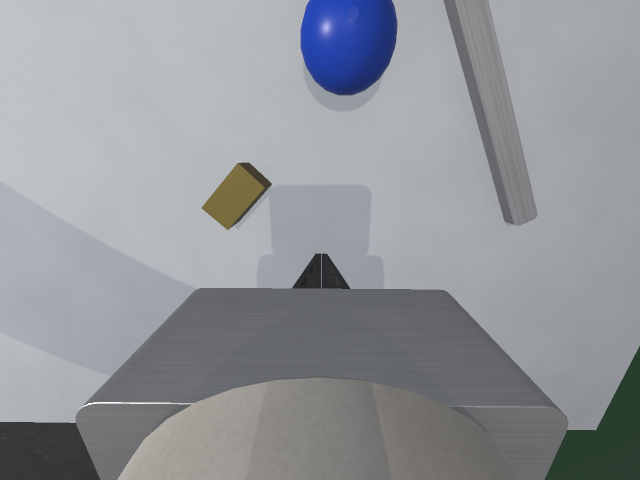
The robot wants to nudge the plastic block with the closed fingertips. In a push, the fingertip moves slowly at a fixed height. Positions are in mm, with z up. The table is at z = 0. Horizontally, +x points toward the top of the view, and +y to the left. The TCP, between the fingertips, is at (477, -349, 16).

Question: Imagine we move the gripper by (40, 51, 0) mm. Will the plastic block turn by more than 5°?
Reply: No

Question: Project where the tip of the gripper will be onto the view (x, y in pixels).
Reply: (243, 202)
